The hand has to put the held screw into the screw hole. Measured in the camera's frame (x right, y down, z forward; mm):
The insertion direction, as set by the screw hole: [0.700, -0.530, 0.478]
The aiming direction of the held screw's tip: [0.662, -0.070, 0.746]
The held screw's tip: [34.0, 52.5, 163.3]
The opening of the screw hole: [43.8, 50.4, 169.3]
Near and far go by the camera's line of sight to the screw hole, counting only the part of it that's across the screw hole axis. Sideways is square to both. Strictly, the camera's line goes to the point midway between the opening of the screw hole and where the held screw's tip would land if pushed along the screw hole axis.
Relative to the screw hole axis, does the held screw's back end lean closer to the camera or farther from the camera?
closer
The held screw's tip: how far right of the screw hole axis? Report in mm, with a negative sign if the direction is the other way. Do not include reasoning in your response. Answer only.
-3.5
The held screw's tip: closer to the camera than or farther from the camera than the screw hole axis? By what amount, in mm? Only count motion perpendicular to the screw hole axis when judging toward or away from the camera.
closer, 2.6 mm
